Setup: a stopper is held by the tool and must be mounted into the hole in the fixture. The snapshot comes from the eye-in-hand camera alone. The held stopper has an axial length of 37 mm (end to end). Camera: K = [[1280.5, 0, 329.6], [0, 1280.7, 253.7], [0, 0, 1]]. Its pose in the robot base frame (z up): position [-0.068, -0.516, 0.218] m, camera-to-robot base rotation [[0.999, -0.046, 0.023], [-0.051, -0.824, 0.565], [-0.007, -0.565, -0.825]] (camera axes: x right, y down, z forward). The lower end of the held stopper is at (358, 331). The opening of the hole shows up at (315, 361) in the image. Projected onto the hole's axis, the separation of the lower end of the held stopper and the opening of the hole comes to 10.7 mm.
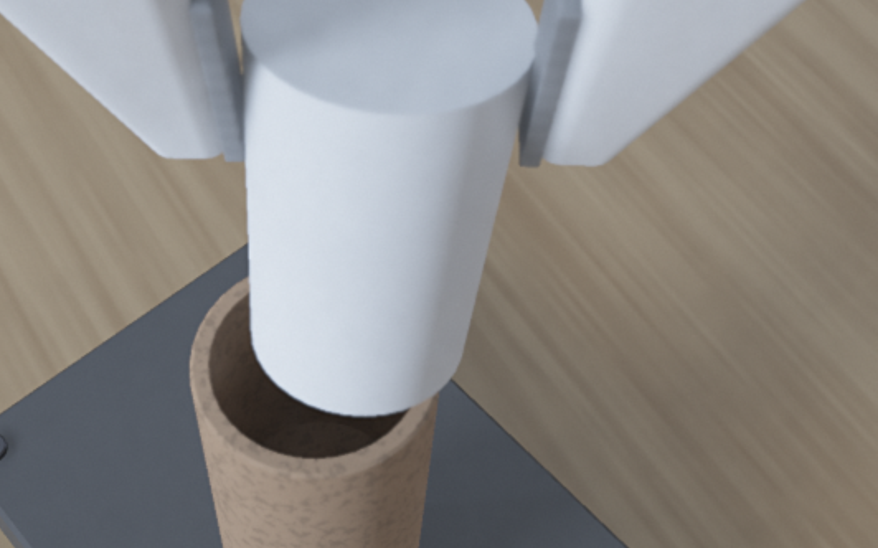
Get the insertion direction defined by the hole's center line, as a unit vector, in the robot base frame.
[0.00, 0.00, -1.00]
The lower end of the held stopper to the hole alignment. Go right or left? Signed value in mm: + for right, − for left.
-4
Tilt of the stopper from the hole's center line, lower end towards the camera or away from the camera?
towards
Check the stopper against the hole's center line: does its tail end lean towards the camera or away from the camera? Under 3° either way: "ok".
away
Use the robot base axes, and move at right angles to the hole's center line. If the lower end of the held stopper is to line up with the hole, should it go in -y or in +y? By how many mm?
3 mm +y
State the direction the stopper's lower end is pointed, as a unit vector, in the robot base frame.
[-0.07, -0.18, -0.98]
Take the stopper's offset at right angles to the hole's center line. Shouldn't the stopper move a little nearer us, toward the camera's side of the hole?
No
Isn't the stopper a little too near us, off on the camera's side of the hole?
Yes
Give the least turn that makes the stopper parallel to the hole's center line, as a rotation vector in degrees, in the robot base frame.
[10, -4, 0]
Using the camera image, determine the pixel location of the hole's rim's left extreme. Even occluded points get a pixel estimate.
(208, 361)
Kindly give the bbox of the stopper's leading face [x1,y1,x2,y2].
[252, 256, 463, 415]
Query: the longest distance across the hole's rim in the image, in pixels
214
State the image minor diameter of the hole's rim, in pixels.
186
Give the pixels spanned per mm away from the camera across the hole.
8.1
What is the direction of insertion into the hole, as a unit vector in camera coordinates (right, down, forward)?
[0.01, 0.57, 0.82]
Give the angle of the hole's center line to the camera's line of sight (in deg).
30
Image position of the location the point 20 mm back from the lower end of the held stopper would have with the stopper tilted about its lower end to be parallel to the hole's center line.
(360, 212)
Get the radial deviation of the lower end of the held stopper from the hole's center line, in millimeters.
5
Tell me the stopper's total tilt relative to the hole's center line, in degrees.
11
